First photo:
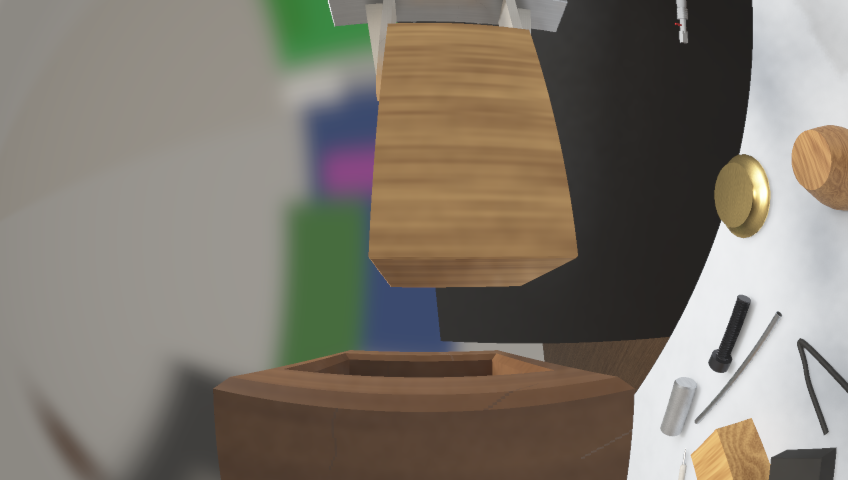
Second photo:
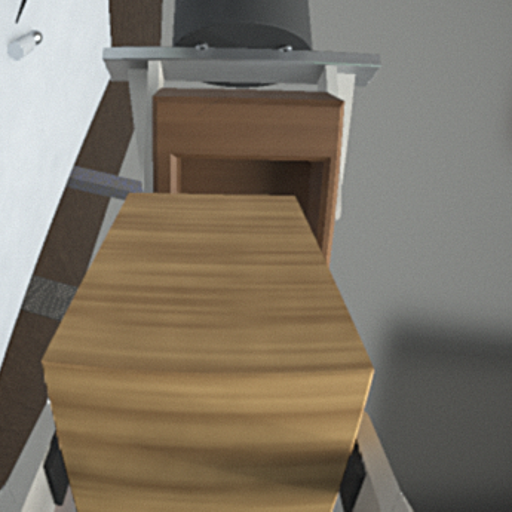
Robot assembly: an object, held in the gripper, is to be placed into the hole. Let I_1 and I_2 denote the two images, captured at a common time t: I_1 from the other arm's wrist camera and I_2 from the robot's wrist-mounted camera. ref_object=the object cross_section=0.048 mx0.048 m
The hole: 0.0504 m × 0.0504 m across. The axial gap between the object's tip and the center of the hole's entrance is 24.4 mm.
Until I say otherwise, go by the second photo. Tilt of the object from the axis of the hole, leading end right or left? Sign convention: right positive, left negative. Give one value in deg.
0

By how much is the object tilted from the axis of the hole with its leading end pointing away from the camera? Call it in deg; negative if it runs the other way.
0

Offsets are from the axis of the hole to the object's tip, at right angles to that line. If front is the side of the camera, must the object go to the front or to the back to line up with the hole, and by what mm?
To the front, 1.3 mm.

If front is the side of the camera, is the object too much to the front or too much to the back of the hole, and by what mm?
Too much to the back, 1.3 mm.

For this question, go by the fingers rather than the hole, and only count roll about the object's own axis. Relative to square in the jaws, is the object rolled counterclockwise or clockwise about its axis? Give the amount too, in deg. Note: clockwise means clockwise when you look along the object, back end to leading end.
0°
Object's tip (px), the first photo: (465, 276)
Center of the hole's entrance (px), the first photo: (419, 363)
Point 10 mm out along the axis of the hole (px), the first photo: (419, 326)
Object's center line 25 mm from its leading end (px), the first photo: (462, 196)
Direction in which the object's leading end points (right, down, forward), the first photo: [0.00, 0.96, -0.27]
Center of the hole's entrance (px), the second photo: (248, 230)
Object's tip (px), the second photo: (210, 268)
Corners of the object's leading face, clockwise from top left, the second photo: (129, 192), (294, 195), (281, 332), (135, 329)
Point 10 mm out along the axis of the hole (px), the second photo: (250, 242)
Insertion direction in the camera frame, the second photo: [0.03, -0.24, 0.97]
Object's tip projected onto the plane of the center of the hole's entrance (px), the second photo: (211, 236)
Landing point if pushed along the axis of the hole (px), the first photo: (466, 361)

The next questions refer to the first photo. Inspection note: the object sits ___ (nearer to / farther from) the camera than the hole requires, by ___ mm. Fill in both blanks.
Farther from, 3.3 mm

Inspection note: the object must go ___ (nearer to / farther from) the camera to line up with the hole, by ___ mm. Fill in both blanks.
Nearer to, 3.3 mm

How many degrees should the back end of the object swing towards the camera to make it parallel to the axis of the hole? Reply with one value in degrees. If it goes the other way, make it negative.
0
